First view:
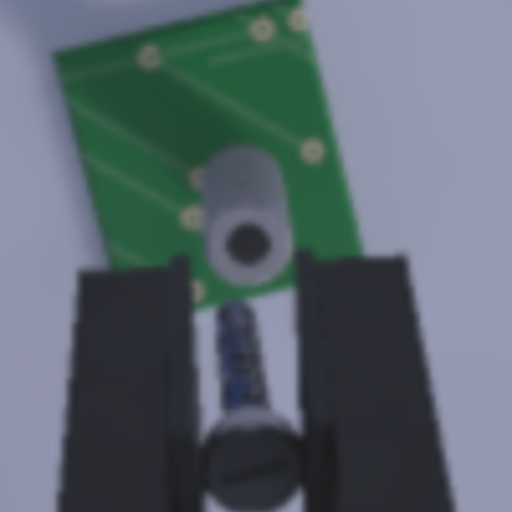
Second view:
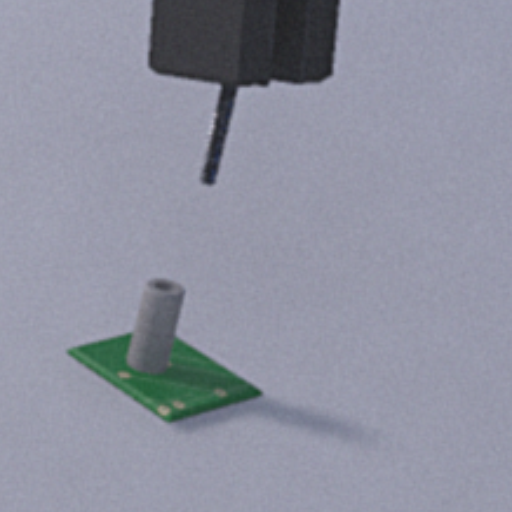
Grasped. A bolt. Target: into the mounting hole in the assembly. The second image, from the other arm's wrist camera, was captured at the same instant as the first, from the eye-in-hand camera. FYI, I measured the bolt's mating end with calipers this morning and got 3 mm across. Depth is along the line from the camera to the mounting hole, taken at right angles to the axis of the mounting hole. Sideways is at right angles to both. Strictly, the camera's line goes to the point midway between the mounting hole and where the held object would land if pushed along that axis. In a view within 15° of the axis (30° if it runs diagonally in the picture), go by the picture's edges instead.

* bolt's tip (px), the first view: (234, 318)
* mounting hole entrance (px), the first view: (248, 244)
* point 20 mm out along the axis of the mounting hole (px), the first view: (258, 345)
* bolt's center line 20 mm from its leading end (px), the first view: (251, 447)
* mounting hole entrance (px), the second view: (165, 286)
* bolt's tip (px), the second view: (206, 182)
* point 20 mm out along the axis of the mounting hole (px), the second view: (190, 181)
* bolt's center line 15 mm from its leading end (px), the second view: (227, 98)
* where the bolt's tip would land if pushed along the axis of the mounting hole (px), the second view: (180, 291)
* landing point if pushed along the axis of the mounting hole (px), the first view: (228, 218)
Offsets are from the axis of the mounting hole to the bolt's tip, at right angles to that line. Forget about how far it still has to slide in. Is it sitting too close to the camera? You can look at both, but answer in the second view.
Yes
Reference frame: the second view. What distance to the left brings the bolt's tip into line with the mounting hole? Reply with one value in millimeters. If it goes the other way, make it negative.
2.6
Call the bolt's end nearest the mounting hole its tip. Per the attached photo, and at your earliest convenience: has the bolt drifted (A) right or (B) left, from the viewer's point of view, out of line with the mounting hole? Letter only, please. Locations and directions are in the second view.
A
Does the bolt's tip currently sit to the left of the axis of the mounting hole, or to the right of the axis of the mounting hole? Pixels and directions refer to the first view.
left
